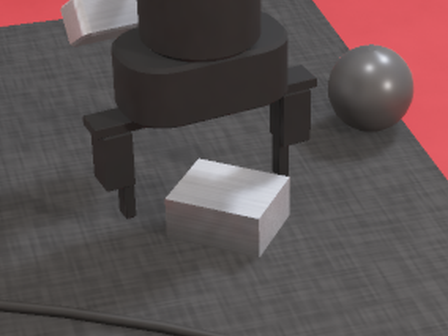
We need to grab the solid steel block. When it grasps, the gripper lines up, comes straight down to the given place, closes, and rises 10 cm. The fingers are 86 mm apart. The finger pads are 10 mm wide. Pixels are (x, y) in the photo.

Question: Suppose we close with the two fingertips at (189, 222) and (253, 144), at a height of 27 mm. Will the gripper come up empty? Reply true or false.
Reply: true
